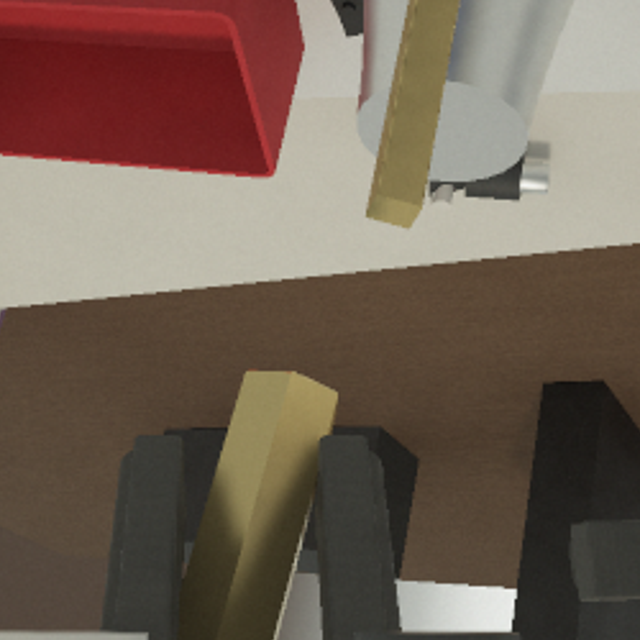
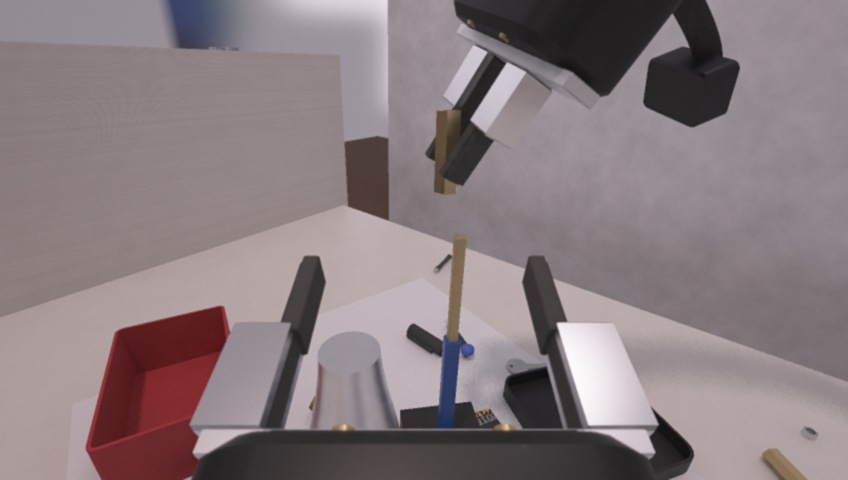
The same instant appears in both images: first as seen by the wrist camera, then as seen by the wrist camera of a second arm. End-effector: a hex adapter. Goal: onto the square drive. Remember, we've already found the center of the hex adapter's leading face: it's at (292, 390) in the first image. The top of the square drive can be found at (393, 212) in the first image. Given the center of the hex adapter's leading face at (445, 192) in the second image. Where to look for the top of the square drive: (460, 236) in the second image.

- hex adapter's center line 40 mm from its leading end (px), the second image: (448, 117)
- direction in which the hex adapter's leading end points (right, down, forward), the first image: [0.27, -0.90, 0.35]
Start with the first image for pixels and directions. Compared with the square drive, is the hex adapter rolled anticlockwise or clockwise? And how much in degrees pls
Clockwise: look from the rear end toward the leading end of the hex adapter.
anticlockwise, 11°
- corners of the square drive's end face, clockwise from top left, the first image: (376, 194), (423, 207), (409, 229), (364, 217)
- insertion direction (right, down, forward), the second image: [-0.03, 0.90, 0.43]
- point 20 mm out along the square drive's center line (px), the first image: (367, 348)
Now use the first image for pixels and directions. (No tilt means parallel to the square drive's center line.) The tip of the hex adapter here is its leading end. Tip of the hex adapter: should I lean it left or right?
Left.
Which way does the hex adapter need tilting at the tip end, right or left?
Left
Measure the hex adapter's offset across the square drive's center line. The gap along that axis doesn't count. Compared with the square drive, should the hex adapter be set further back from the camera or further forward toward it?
Further forward
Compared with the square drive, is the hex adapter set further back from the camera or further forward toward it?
Further back
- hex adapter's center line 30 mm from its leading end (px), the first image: (230, 611)
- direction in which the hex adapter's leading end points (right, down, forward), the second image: [-0.02, 0.93, 0.37]
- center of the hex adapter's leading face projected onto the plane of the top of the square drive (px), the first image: (327, 227)
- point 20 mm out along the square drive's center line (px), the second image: (462, 204)
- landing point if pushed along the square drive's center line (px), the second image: (443, 232)
